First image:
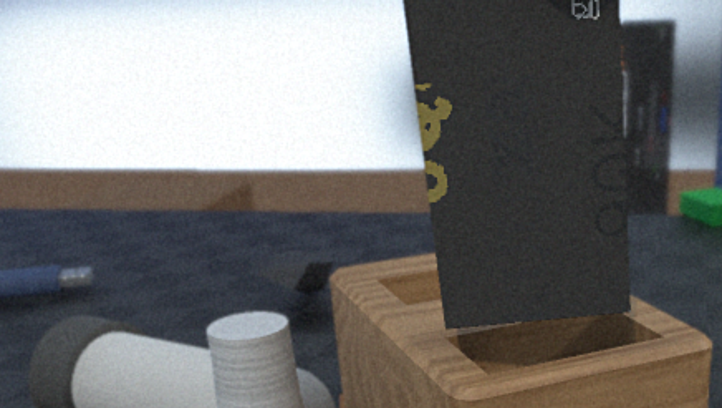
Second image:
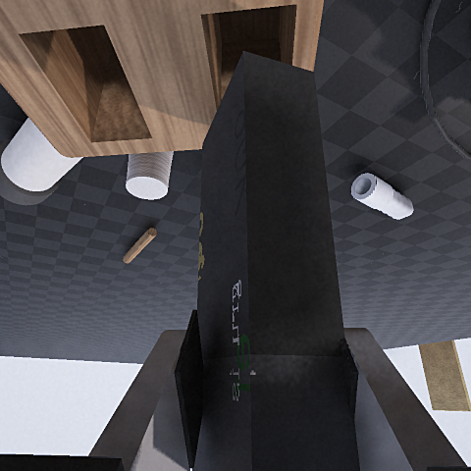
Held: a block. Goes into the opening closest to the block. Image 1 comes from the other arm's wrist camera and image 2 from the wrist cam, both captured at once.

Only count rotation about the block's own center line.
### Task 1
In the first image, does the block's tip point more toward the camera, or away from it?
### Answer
away

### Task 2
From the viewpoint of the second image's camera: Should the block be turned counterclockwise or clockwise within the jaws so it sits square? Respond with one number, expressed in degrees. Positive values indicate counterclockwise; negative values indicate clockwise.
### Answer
25

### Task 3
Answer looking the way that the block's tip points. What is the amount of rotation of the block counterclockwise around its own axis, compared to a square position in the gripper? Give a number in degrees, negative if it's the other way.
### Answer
-25
